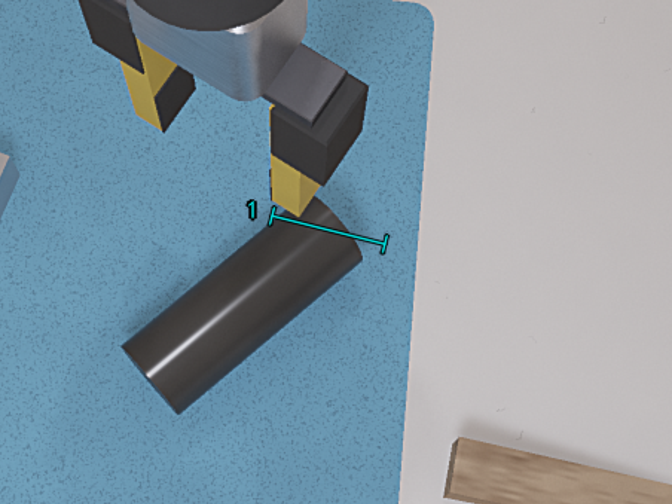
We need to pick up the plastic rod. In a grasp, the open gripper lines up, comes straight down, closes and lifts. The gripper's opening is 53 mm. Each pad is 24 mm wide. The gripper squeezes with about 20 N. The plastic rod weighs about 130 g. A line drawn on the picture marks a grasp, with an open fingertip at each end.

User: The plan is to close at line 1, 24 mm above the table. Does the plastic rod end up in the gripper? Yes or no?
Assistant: No
